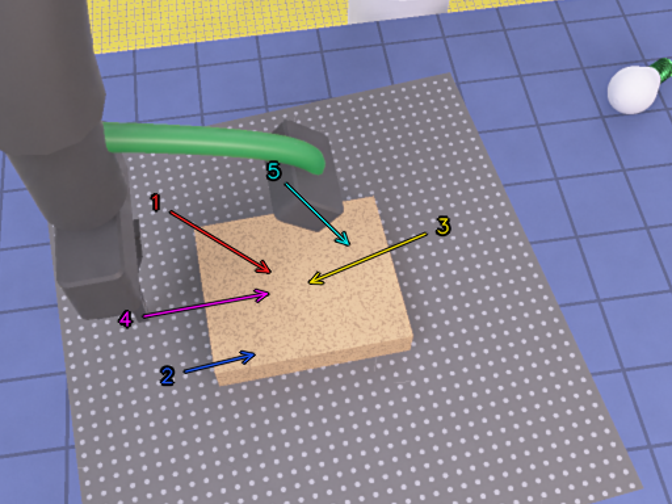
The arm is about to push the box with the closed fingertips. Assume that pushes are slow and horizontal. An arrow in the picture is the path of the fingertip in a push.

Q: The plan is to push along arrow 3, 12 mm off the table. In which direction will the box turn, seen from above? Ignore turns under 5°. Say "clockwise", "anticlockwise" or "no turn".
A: no turn
